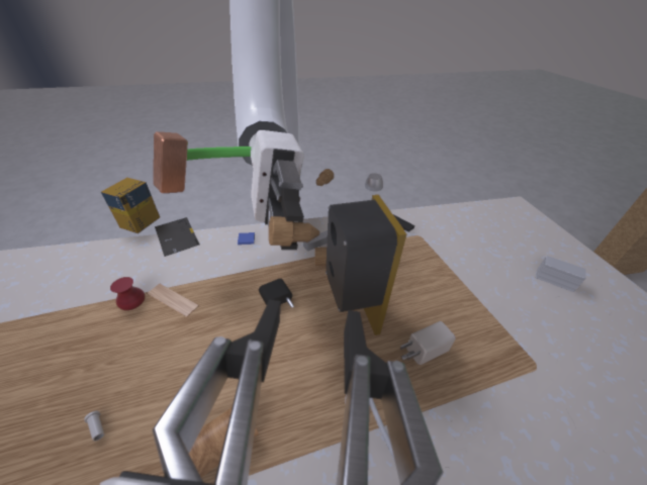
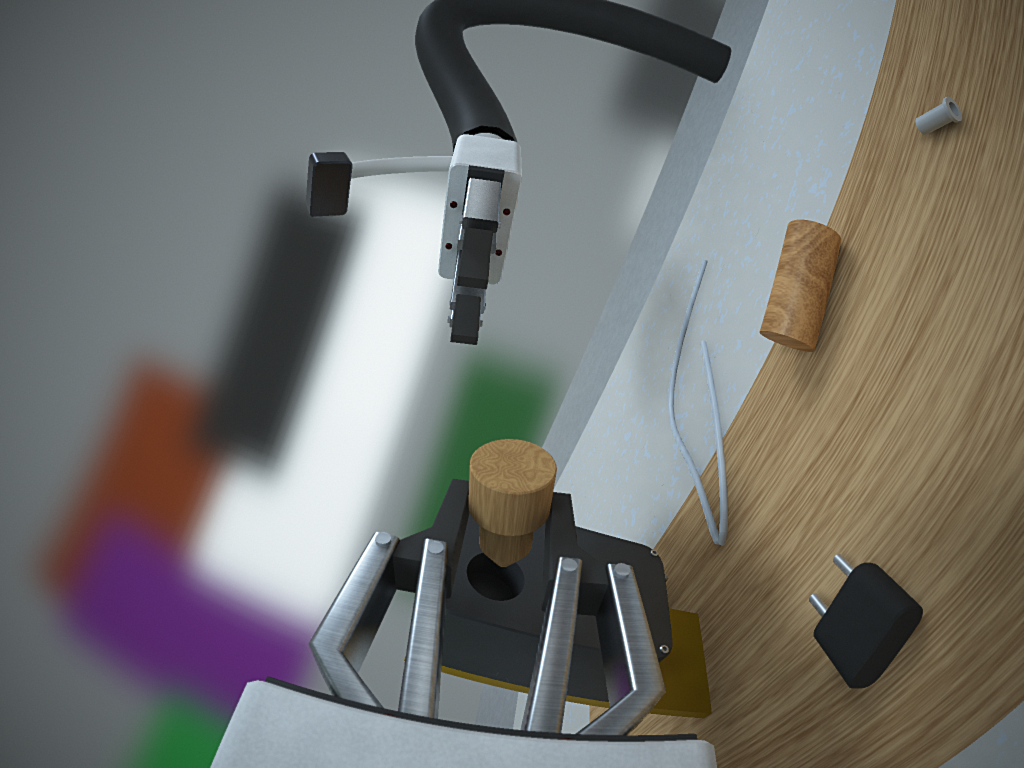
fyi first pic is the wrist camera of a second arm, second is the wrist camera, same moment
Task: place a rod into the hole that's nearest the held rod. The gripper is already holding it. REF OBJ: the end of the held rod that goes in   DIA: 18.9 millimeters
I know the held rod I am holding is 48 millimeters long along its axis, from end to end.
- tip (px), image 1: [318, 233]
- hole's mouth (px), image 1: [333, 233]
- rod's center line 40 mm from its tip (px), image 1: [278, 231]
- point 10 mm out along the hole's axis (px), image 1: [323, 235]
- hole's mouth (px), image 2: [496, 575]
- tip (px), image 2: [503, 562]
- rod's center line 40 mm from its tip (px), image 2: [511, 482]
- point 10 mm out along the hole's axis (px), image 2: [503, 561]
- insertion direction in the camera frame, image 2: [-0.30, 0.81, 0.50]
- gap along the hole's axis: 1.38 cm
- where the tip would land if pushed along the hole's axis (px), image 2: [493, 582]
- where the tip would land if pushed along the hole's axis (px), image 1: [332, 231]

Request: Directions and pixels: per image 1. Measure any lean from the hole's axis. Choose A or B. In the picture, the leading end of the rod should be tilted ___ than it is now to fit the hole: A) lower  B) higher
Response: B

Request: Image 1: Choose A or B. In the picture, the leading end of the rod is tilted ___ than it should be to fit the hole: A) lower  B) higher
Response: A

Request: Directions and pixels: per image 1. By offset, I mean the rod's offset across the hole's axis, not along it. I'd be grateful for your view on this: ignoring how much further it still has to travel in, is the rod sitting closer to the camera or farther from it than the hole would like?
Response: farther

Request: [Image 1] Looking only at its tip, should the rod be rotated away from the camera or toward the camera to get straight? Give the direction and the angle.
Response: Toward the camera, 9°

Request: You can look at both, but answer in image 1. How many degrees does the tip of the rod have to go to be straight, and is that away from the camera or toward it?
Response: 9°, toward the camera
